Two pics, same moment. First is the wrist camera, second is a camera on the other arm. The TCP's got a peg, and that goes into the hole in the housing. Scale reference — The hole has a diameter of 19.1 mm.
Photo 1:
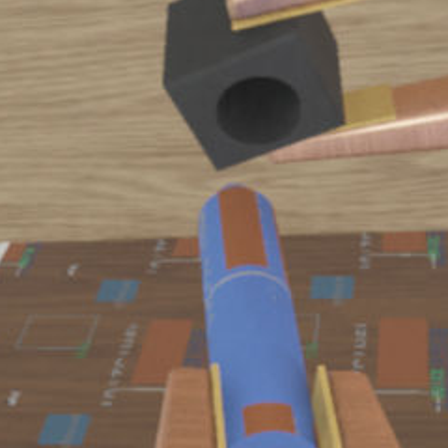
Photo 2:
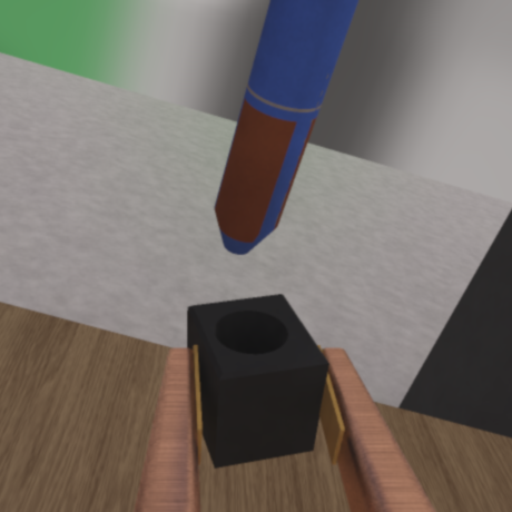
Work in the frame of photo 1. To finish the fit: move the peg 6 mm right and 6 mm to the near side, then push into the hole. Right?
No. Swing the peg's rear end 4 degrees left and 12 degrees to the far side, pivoting on its tip. Then make that move, and guide it straight in.
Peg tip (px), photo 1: x=233, y=197
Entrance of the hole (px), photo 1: x=258, y=111
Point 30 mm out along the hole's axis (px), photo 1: x=260, y=205
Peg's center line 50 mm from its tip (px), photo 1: x=253, y=343
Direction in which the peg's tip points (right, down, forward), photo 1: [0.02, -0.61, 0.79]
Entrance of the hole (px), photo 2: x=251, y=331
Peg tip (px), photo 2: x=236, y=246
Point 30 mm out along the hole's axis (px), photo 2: x=260, y=227
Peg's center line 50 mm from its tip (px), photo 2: x=301, y=41
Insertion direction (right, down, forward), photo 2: [0.00, 0.81, 0.59]
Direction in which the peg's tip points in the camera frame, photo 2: [-0.19, 0.72, 0.67]
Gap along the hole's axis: 21 mm
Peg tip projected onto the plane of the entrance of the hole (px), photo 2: x=232, y=317
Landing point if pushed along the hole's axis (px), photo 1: x=233, y=132

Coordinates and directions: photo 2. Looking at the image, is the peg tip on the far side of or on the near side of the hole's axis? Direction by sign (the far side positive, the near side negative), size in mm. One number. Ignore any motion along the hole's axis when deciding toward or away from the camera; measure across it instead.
6

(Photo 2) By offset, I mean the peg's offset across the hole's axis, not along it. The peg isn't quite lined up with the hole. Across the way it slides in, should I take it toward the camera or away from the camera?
toward
